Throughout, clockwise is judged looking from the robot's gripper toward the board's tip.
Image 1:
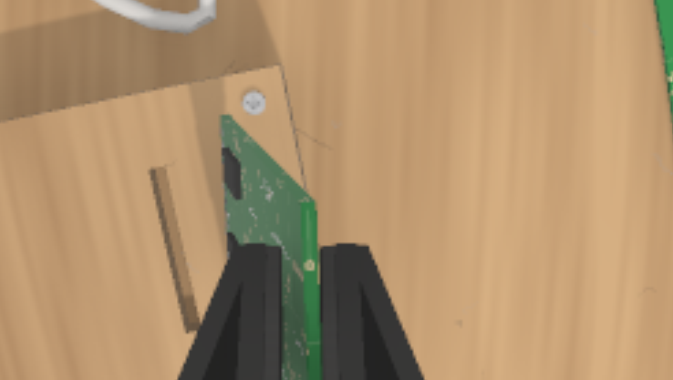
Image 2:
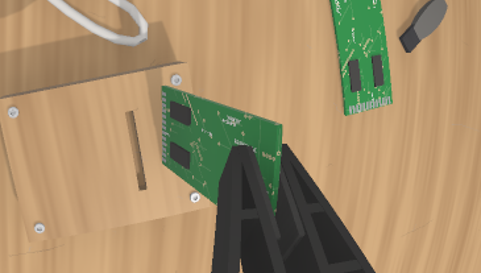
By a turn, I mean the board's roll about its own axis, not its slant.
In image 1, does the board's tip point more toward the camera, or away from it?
Away
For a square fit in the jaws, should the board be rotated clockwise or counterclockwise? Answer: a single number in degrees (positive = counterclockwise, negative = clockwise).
-2
